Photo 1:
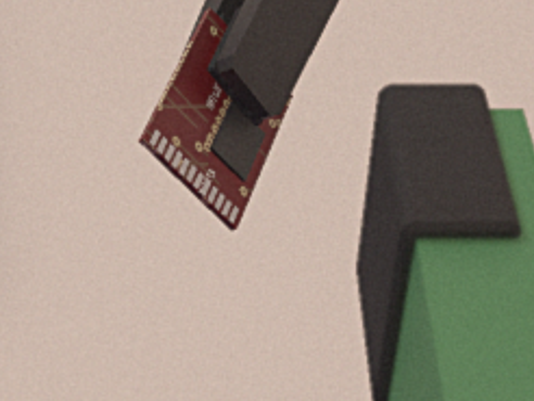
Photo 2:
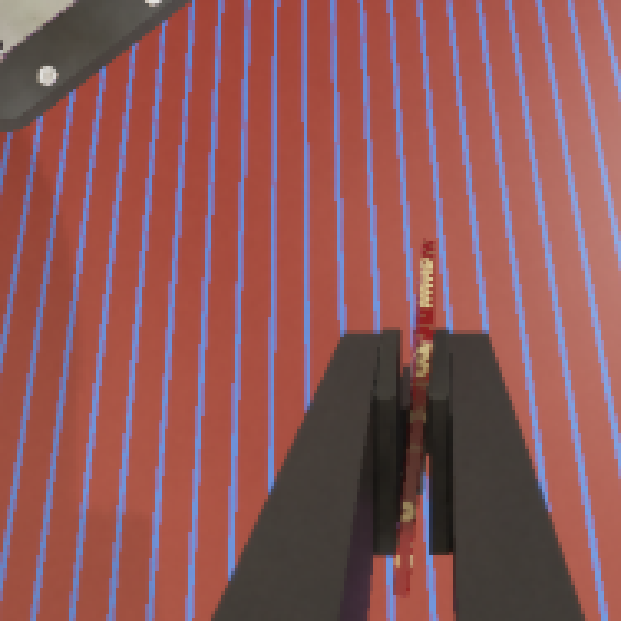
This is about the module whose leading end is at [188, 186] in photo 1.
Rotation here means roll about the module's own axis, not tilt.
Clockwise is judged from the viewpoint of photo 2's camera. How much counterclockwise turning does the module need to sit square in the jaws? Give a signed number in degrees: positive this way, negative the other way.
6.0
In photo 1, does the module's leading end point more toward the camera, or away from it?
toward
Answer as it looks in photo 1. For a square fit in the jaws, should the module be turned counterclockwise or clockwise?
clockwise
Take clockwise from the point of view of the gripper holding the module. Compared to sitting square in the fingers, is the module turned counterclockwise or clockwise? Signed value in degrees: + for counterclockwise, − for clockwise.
-6.0
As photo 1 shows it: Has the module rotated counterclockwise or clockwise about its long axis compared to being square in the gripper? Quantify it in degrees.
6.0 degrees counterclockwise
